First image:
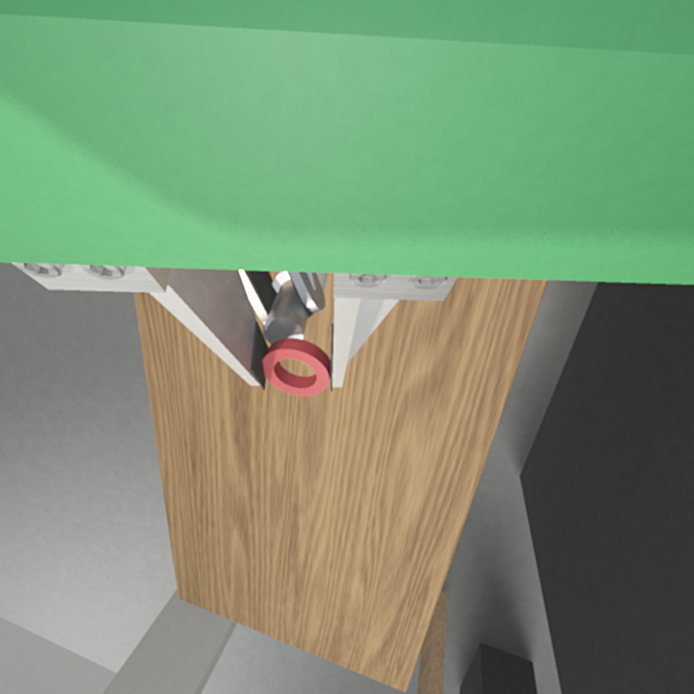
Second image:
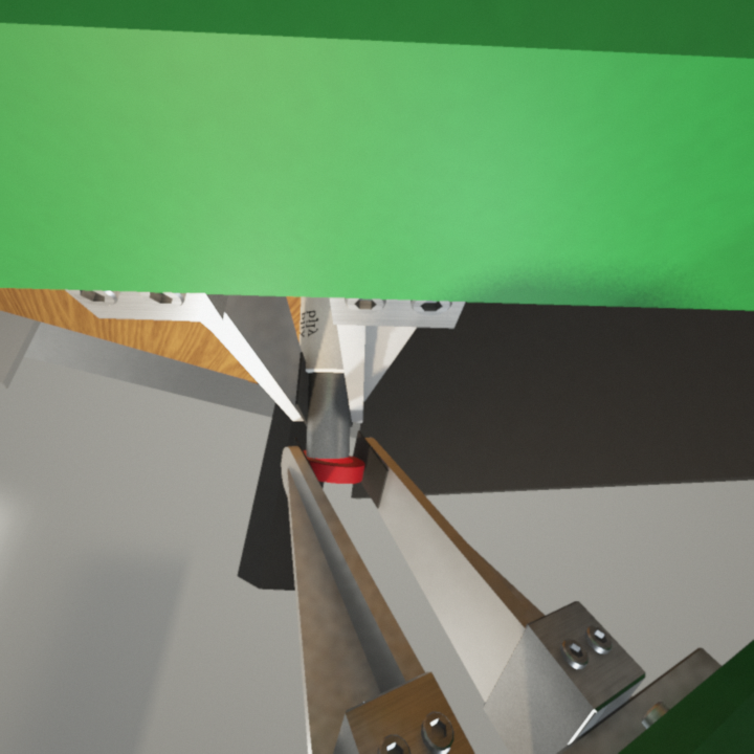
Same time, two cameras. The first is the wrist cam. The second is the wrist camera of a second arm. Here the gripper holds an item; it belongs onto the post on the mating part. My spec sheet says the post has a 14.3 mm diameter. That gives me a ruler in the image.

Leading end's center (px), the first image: [299, 362]
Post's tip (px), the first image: [283, 333]
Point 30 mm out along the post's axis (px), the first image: [262, 394]
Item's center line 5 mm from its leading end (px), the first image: [295, 372]
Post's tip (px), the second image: [327, 455]
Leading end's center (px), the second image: [331, 457]
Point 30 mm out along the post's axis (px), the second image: [324, 548]
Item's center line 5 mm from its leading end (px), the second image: [329, 471]
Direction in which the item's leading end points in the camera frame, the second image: [0.17, -0.99, 0.03]
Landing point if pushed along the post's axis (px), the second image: [331, 451]
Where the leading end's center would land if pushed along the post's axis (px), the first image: [300, 357]

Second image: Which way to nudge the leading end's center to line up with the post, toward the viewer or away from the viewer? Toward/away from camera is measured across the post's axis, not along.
Toward

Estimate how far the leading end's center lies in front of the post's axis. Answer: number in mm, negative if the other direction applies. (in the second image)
-12.2

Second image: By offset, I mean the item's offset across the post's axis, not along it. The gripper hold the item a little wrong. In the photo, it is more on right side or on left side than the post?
Right side

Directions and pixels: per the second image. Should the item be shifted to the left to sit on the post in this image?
Yes

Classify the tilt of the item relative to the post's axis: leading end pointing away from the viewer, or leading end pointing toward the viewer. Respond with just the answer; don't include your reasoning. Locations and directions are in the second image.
Toward

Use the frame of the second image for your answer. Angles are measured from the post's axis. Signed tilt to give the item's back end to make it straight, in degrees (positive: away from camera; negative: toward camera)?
-3°

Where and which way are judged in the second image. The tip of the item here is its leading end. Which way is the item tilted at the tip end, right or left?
Right

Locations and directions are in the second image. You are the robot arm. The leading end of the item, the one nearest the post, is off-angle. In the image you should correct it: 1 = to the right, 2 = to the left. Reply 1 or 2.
2

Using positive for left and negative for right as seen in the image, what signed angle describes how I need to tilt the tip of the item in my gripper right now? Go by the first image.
4°
